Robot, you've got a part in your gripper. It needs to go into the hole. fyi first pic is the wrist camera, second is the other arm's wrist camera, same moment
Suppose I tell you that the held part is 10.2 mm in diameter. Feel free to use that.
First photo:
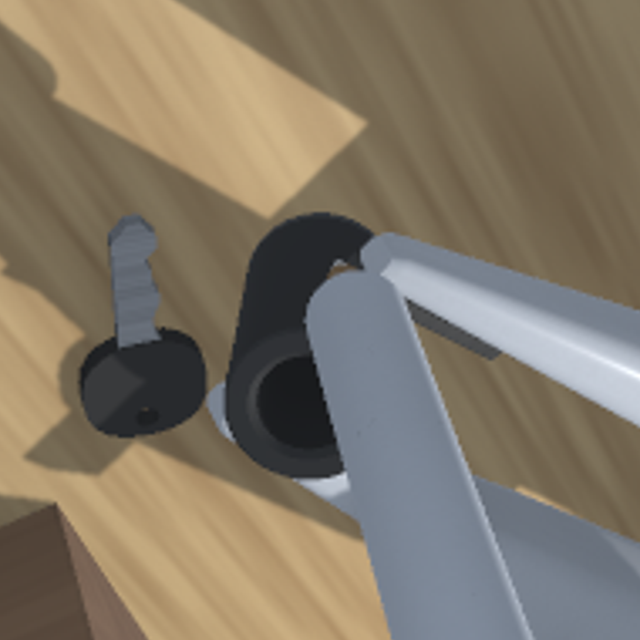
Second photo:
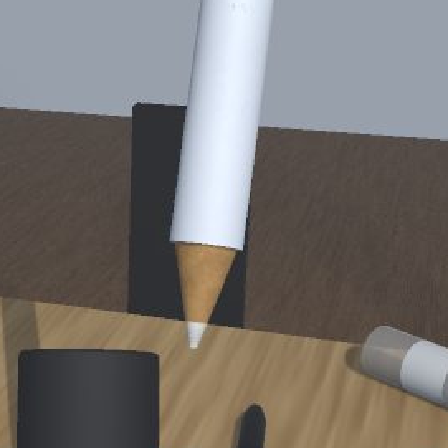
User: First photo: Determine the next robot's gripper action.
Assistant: Tilt the part's tail end 9.0° to the left, pivoting on its leading end. Shift the part 1.8 mm to the left and 17.6 mm away from the viewer. Then slide it straight in.
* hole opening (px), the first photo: [307, 406]
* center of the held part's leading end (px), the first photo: [338, 264]
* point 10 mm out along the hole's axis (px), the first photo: [302, 447]
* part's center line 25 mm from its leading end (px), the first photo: [370, 360]
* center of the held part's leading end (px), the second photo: [193, 347]
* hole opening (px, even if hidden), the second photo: [89, 352]
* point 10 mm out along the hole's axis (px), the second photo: [90, 276]
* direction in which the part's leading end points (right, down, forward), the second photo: [-0.13, 0.99, -0.05]
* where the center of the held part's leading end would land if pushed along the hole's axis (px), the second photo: [193, 358]
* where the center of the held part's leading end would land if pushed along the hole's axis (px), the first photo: [339, 259]

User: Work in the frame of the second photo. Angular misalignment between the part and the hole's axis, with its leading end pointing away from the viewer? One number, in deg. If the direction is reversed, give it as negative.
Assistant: 5.9

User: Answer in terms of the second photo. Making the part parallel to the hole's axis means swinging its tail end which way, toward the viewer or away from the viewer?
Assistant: away
